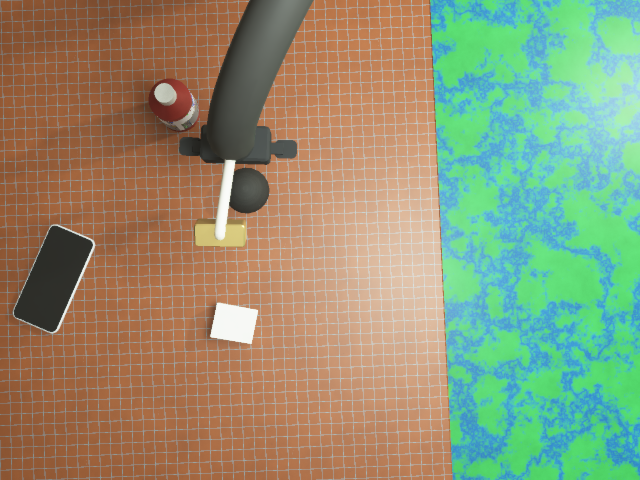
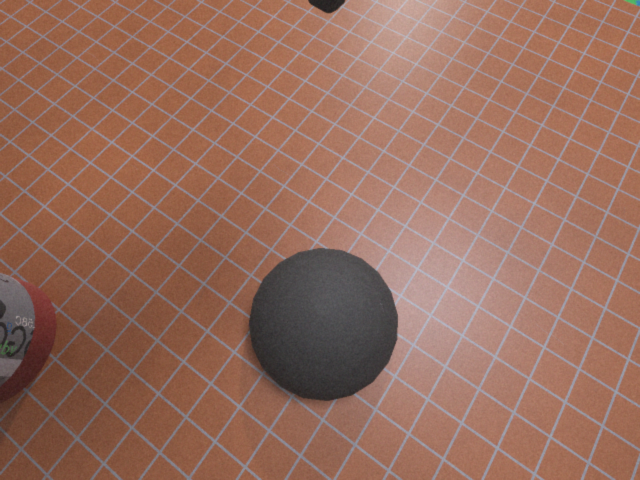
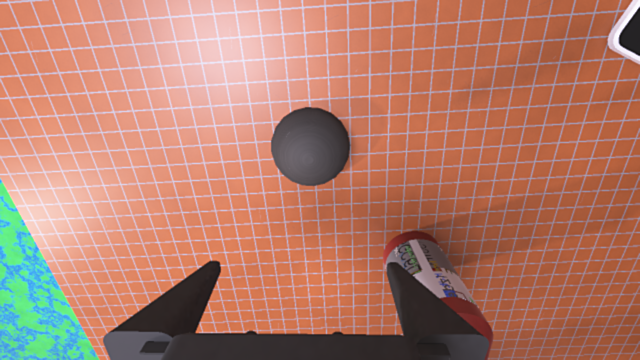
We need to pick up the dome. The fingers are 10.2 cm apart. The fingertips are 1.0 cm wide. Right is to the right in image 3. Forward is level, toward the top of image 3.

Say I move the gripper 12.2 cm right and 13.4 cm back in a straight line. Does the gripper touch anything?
Yes
